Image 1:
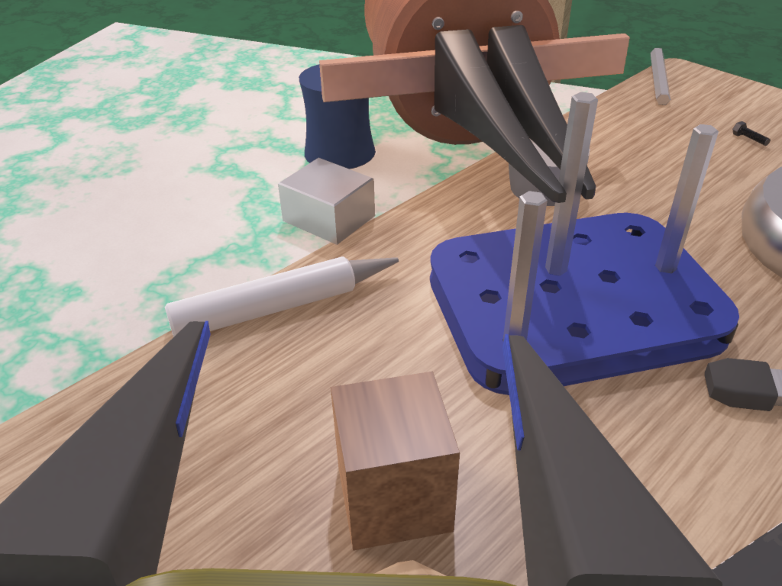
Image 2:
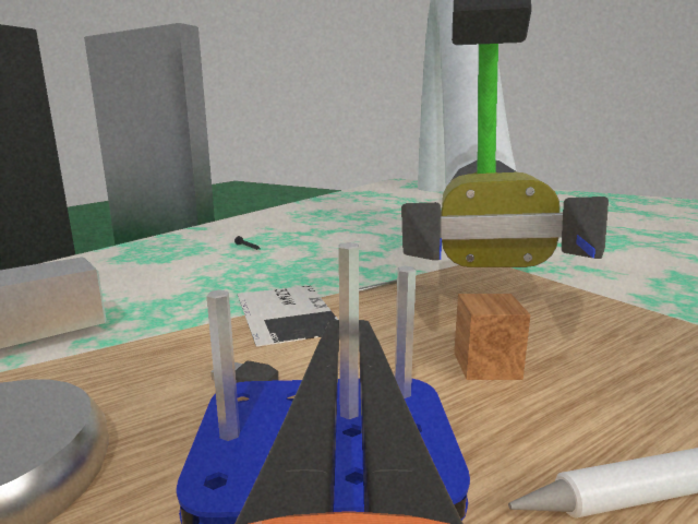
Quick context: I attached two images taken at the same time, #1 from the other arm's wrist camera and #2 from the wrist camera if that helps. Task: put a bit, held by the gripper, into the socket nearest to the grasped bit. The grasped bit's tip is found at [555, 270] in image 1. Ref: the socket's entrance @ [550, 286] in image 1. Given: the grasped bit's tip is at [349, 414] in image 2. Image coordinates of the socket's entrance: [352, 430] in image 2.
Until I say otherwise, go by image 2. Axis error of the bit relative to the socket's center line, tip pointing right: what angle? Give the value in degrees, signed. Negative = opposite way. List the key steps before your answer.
Tip at [349, 414]
50 mm back along its center line: [348, 285]
If it were straight, that would be at [348, 285]
The difference has a component of 0.0 px right
At about 2.98 px/mm, that's 0.0 / 2.98 = 0.0 mm
Its rear end leans asin(0.0 / 50) = 0° that way
Answer: 0
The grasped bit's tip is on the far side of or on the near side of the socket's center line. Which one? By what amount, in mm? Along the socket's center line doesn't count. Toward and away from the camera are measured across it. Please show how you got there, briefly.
Image 2: tip at [349, 414], socket at [352, 430]
Image 1: tip at [555, 270], socket at [550, 286]
Let g be the gap along the axis, d the offset away from image 2's camera, and s the offset to the right in image 2
s ≈ -1.1 mm
In image 2 it looks 5.5 mm out along the axis: 0.81 g + 0.59 d = 5.5
In image 1 it looks 5.8 mm out along the axis: 0.78 g - 0.56 d - 0.27 s = 5.8
Solving: g = 6.9 mm, d = -0.2 mm
Answer: Near side, 0.2 mm
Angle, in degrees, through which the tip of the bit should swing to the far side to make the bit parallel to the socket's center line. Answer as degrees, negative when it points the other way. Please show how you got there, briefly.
If it were straight, the bit would be seen about 55° from end-on
It's seen about 55° from end-on
Its rear end leans 55 - 55 = 0°
Answer: 0
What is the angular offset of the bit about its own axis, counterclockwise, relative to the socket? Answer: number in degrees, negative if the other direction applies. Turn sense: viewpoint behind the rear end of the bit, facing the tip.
-3
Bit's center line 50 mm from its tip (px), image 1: [577, 140]
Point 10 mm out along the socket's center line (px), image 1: [554, 263]
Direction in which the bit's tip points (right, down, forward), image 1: [0.01, 0.76, 0.65]
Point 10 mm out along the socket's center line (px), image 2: [352, 406]
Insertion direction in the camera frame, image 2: [0.00, 0.96, 0.29]
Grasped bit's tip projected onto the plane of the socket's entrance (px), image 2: [349, 430]
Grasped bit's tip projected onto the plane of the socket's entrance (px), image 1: [553, 285]
